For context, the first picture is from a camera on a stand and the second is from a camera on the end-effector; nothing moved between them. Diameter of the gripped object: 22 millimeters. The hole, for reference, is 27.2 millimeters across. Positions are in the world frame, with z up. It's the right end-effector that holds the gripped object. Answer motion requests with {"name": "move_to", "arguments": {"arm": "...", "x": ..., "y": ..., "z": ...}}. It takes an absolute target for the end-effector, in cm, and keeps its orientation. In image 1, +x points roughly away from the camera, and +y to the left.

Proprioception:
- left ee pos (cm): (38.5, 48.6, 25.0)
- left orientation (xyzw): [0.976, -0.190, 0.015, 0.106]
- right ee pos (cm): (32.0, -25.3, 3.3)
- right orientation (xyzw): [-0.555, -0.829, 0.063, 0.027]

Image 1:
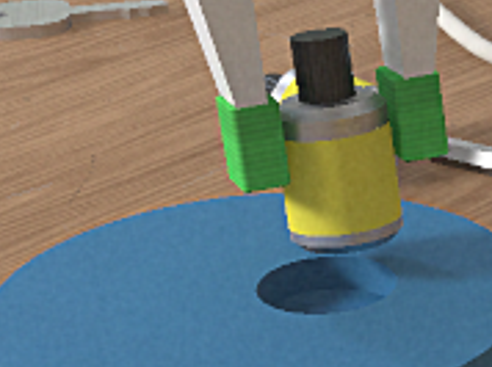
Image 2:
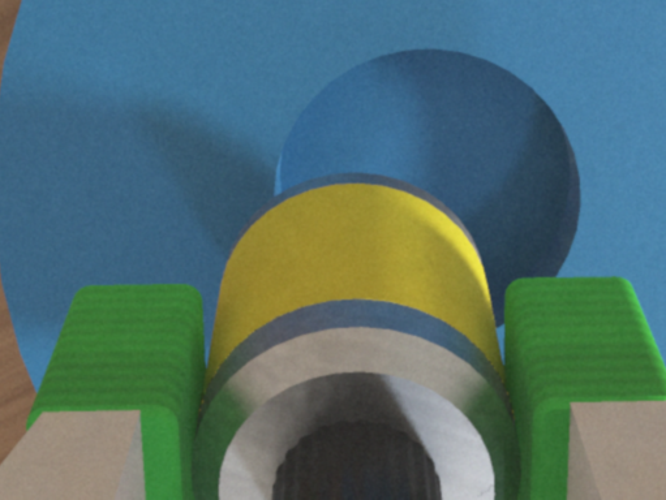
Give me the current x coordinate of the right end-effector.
32.0 cm
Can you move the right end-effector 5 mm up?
{"name": "move_to", "arguments": {"arm": "right", "x": 32.0, "y": -25.3, "z": 3.8}}
